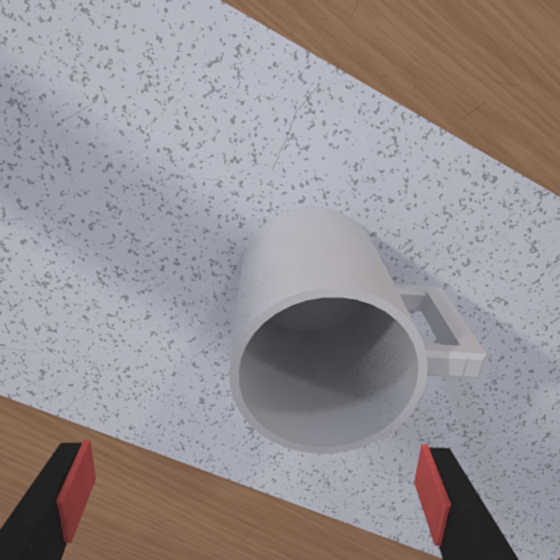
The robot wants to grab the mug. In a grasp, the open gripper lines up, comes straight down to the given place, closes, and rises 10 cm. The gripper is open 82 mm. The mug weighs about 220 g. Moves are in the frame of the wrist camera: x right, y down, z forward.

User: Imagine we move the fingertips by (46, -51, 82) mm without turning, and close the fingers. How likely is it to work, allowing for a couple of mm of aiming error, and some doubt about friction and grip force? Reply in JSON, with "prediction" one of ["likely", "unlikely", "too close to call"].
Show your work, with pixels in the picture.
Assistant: Open fingertips: (278, 264) and (478, 269)
Their height above the table: 62 mm
Way in: a finger hits the mug at (279, 312).
Answer: {"prediction": "unlikely"}
